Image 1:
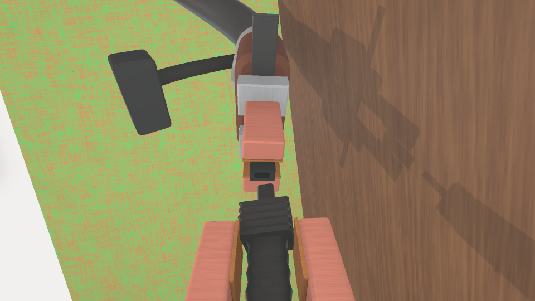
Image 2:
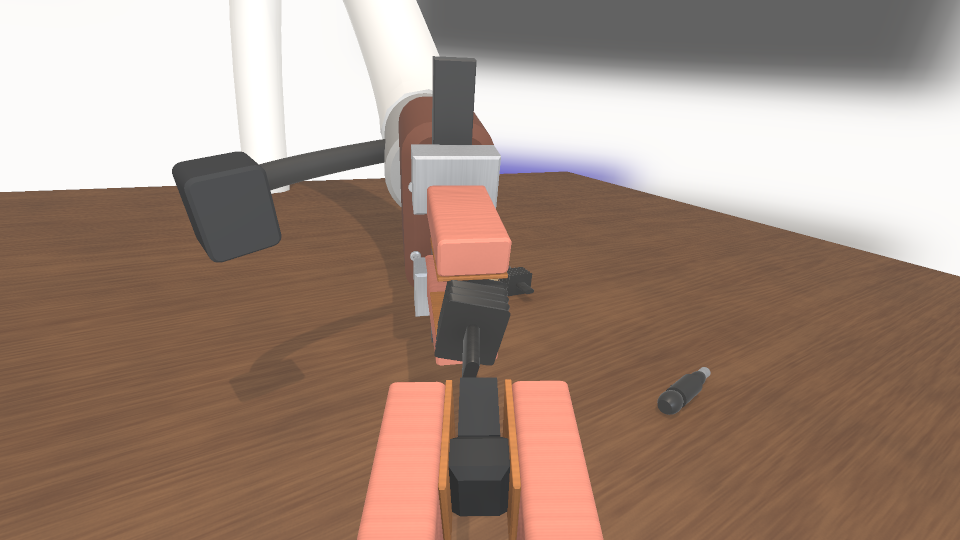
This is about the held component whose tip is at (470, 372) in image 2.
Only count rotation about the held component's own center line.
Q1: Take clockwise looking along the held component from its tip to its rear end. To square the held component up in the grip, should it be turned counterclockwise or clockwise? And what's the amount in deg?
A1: Counterclockwise, 9°

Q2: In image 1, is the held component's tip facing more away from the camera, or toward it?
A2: Away
